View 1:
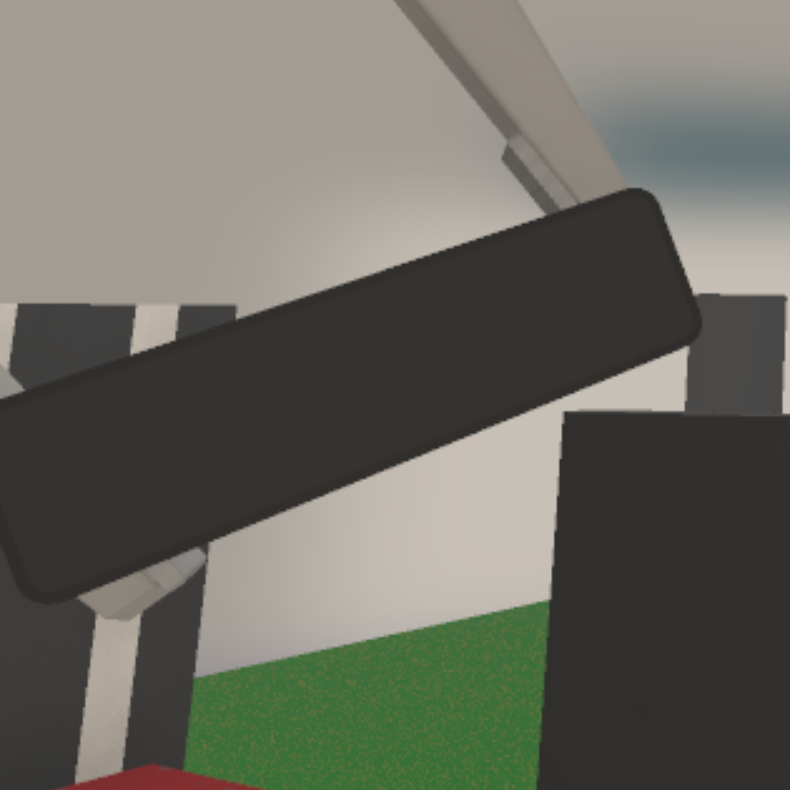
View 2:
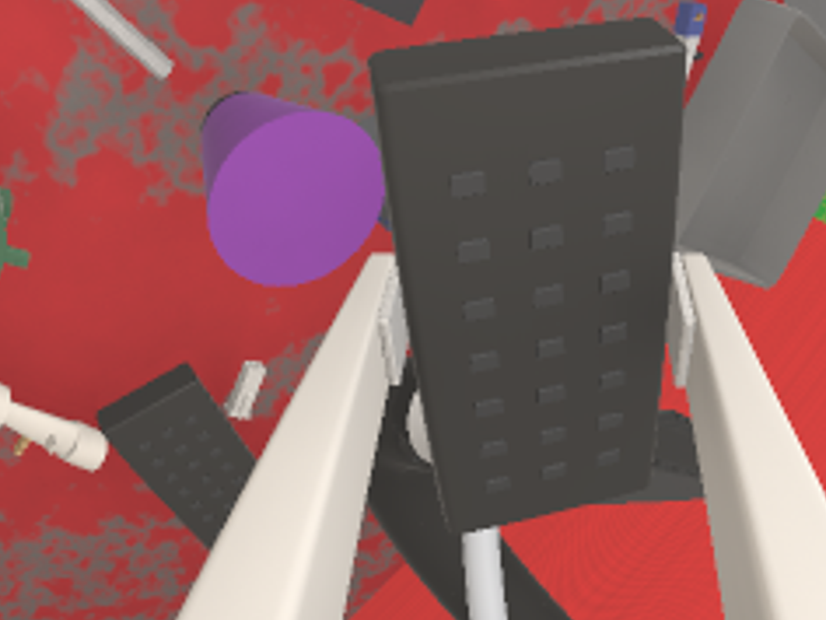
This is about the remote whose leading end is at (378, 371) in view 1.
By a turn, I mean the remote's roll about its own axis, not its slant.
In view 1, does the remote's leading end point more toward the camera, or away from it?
toward
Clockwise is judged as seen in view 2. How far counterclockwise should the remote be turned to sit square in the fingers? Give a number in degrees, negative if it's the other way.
-17
